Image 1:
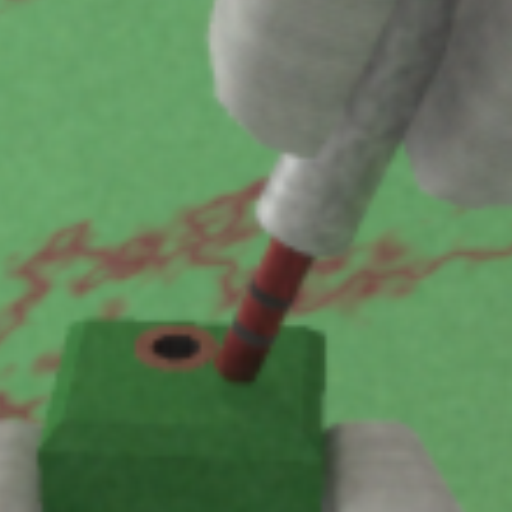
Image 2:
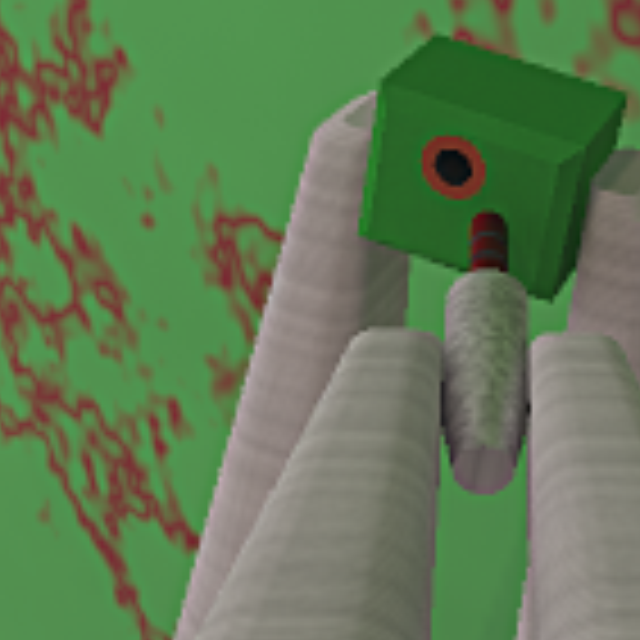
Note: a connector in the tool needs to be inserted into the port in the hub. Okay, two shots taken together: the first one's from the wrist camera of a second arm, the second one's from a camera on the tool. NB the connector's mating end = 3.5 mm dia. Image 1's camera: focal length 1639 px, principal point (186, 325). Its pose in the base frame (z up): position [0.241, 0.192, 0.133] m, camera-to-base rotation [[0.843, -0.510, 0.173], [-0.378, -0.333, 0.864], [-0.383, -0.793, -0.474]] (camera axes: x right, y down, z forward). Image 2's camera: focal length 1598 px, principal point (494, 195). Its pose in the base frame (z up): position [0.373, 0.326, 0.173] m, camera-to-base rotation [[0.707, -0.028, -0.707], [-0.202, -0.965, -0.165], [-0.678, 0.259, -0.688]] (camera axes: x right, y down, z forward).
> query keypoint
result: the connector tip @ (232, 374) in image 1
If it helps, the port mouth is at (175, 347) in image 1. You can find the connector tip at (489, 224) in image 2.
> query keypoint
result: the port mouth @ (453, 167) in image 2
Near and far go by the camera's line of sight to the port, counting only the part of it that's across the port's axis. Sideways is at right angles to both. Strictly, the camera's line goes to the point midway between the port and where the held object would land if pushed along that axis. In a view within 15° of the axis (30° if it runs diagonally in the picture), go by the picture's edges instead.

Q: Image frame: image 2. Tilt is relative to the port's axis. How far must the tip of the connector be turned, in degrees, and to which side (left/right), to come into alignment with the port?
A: 18 degrees, right
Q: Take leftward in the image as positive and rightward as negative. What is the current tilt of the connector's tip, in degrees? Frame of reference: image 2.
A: 18°
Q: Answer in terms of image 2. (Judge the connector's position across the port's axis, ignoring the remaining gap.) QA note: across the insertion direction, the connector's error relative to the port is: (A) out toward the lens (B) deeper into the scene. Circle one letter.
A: B
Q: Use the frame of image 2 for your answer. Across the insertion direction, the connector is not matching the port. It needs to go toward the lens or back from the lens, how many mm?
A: Toward the lens, 1.7 mm.
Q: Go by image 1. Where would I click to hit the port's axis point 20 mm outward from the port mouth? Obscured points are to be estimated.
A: (174, 116)
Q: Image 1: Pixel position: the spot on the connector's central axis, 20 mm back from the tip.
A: (336, 157)
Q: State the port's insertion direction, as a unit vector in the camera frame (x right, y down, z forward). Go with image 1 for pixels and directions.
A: [0.00, 0.85, 0.53]
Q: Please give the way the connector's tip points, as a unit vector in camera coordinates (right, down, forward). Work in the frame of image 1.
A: [-0.35, 0.78, 0.53]
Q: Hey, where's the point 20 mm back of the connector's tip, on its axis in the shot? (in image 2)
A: (486, 343)
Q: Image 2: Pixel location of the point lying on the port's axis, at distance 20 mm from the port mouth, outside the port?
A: (365, 258)
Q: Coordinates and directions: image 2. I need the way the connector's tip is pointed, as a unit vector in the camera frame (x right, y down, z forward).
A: [0.01, -0.49, 0.87]
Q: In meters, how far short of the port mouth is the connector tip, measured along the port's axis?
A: 0.0006 m
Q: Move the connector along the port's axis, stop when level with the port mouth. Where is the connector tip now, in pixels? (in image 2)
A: (491, 221)
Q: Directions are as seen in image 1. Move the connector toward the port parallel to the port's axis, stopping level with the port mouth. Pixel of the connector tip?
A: (232, 380)
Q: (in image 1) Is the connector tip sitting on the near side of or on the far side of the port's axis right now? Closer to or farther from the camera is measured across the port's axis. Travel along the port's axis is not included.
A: Near side
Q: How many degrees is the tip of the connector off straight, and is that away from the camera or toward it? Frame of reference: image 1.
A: 2°, away from the camera
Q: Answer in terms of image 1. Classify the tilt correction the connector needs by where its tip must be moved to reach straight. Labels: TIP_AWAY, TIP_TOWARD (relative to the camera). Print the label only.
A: TIP_TOWARD
